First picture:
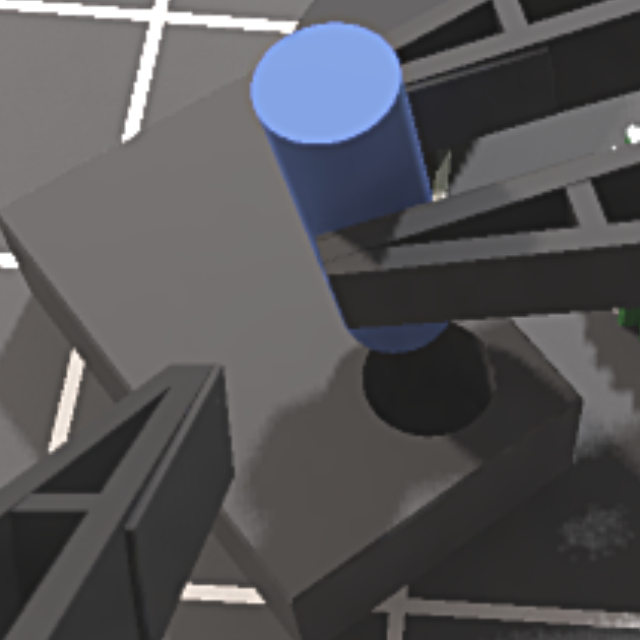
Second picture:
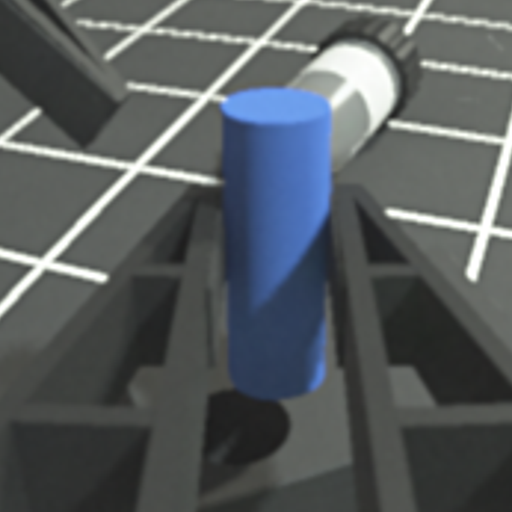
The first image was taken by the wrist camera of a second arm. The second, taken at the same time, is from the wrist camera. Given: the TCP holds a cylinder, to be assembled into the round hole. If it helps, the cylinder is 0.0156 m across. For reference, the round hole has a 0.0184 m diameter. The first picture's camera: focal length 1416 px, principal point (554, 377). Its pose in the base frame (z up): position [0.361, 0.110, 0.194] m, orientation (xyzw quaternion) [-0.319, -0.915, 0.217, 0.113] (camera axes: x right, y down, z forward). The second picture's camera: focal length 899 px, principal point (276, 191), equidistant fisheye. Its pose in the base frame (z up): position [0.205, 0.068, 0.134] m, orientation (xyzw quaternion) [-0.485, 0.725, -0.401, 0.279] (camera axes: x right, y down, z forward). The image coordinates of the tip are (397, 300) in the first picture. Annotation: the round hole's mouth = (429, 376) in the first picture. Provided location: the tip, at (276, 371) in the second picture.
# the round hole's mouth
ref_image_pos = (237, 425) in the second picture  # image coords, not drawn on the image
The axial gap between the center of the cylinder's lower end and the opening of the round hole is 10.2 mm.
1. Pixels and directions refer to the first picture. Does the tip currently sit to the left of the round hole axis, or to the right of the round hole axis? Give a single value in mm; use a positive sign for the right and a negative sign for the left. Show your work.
Tip at (397, 300), round hole at (429, 376)
Gap along the axis ≈ 10.2 mm
Pushed straight in, it lands at (400, 338)
Its miss has a component of 27.6 px to the left
Scale that way ≈ 7.29 px/mm
Offset = 27.6 / 7.29 = 3.8 mm
=> -3.8
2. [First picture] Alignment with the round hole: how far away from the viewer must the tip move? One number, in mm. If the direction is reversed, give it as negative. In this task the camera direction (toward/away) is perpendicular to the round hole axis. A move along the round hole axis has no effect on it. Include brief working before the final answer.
The first picture: tip at (397, 300), round hole at (429, 376)
The second picture: tip at (276, 371), round hole at (237, 425)
Let g be the gap along the axis, d the offset away from the first picture's camera, and s the offset to the right in the first picture
s ≈ -3.8 mm
In the first picture it looks 10.1 mm out along the axis: 0.47 g + 0.88 d + 0.02 s = 10.1
In the second picture it looks 8.4 mm out along the axis: 0.69 g - 0.22 d - 0.69 s = 8.4
Solving: g = 10.3 mm, d = 6.1 mm
=> -6.1
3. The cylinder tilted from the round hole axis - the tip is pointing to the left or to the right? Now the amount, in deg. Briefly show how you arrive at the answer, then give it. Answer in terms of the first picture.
Tip at (397, 300)
30 mm back along its center line: (354, 169)
If it were straight, that would be at (390, 164)
The difference has a component of 35.7 px to the left
At about 8.87 px/mm, that's 35.7 / 8.87 = 4.0 mm
Its tail end leans asin(4.0 / 30) = 8° that way, so its tip points to the right
=> right, 8 degrees
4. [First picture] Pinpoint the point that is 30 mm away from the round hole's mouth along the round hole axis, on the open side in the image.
(426, 257)
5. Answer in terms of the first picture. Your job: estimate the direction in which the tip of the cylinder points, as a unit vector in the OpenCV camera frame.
[0.07, 0.45, 0.89]
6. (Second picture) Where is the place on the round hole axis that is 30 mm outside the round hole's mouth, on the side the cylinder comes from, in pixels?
(228, 285)
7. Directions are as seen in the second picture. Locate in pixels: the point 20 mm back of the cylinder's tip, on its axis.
(276, 264)
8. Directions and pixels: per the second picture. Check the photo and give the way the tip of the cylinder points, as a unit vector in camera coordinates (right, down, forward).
[0.00, 0.92, 0.40]
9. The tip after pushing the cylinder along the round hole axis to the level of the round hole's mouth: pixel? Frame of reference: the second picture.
(277, 415)
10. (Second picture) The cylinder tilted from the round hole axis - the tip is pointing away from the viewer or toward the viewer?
toward
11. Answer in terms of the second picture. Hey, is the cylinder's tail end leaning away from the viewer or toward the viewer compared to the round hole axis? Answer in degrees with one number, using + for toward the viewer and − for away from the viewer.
-8
